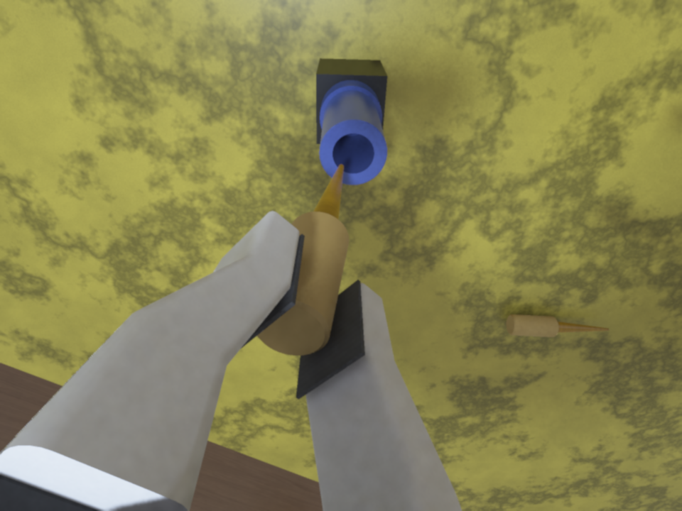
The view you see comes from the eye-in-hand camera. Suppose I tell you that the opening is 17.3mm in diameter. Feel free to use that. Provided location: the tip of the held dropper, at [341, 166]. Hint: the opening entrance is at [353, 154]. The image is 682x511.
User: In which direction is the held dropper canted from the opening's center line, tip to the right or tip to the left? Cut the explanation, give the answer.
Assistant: Right

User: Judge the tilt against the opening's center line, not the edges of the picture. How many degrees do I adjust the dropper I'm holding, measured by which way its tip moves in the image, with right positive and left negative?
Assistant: -8°

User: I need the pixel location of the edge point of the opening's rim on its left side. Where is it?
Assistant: [332, 154]

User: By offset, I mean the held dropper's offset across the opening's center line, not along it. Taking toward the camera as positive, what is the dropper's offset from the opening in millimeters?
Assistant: -1.4 mm

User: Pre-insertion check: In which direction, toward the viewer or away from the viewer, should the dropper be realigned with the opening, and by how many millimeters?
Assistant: Toward the viewer, 1.4 mm

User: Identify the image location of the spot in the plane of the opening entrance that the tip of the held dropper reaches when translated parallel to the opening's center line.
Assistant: [341, 157]

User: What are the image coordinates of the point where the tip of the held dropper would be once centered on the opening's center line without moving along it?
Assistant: [353, 162]

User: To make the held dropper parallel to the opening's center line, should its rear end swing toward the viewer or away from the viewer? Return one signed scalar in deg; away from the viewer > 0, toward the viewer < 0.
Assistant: -2

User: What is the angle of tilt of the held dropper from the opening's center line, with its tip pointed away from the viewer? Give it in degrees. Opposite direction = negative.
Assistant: -2

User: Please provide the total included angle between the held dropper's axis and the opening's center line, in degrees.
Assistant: 8 deg
